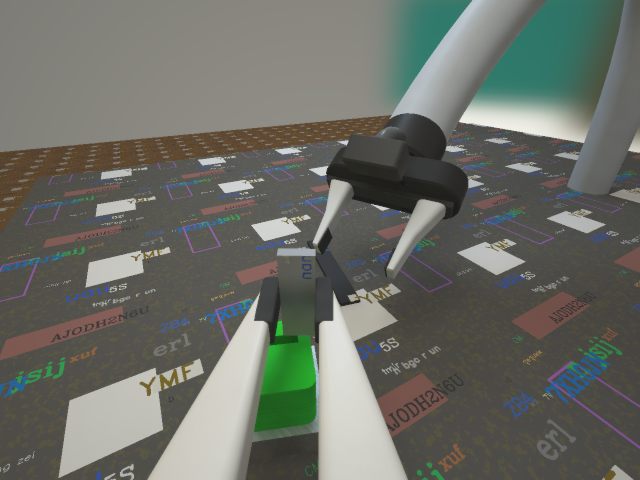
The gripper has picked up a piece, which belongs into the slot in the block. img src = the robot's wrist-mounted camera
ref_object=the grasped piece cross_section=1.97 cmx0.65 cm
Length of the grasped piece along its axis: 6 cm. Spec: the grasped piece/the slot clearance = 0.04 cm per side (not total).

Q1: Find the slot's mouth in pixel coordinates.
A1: [281, 339]
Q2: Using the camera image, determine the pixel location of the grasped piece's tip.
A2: [299, 331]
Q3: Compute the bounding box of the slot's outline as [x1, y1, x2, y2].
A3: [265, 333, 298, 346]
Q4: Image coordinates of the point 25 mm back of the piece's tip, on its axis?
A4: [298, 301]
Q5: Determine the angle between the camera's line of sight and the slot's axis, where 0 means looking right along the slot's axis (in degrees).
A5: 43
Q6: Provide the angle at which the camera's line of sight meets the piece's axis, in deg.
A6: 41
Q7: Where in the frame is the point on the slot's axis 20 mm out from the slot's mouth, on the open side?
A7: [279, 315]
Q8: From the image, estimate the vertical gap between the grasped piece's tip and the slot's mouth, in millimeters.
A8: 5.5
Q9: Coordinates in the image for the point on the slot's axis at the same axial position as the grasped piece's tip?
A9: [281, 333]
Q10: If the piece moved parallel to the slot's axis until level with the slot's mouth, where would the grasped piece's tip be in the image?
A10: [299, 337]
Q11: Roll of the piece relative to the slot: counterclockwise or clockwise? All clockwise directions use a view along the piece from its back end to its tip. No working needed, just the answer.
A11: clockwise
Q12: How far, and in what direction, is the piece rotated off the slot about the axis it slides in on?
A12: 8 degrees clockwise
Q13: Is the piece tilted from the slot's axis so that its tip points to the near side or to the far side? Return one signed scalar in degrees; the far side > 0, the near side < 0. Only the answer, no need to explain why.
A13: 3
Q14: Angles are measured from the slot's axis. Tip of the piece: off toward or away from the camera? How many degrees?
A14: Away, 3°
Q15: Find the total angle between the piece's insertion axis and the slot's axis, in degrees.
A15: 3
